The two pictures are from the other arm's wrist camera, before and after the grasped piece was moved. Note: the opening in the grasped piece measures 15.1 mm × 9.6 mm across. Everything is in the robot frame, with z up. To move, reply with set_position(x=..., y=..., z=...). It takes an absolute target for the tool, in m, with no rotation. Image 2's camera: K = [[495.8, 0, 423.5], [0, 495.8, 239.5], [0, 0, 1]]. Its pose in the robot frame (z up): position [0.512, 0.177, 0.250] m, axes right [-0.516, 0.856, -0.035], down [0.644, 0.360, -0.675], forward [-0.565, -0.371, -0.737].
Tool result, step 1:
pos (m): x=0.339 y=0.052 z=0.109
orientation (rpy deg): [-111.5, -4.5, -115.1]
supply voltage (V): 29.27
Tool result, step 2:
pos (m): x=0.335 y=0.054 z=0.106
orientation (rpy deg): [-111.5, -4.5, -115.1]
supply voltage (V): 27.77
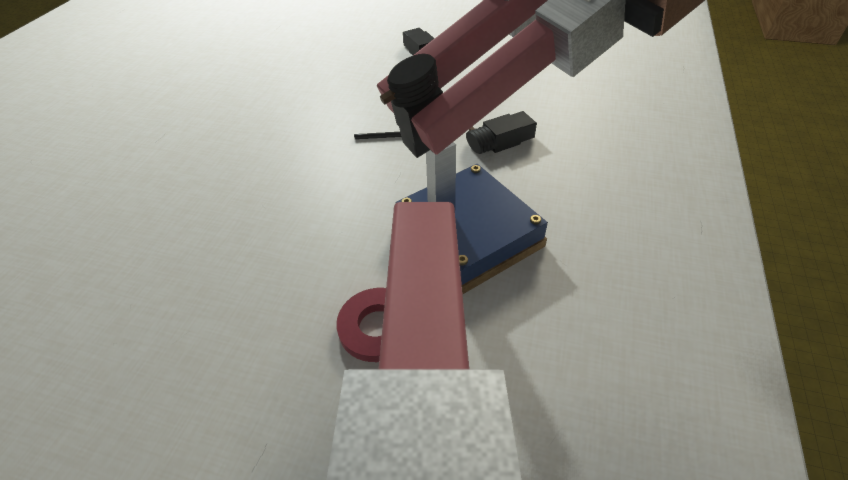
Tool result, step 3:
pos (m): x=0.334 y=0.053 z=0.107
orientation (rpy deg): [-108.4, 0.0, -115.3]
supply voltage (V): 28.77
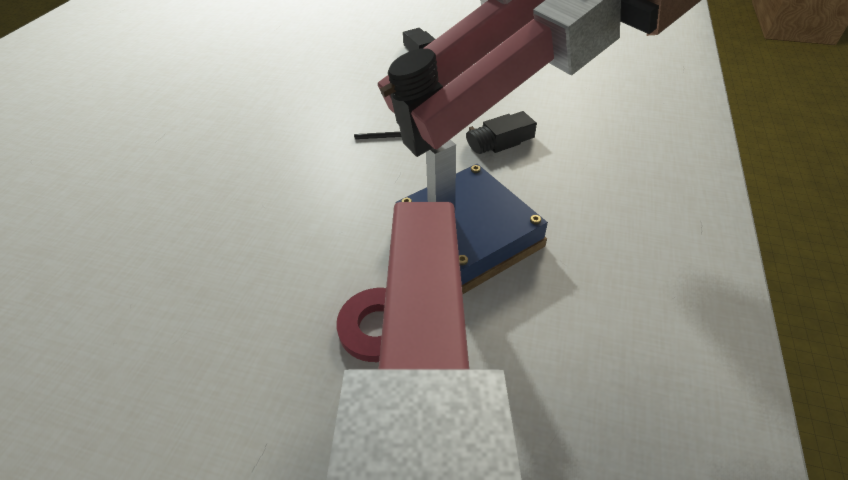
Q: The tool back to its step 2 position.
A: set_position(x=0.335, y=0.054, z=0.106)

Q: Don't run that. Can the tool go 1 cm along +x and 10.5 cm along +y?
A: set_position(x=0.344, y=0.158, z=0.107)
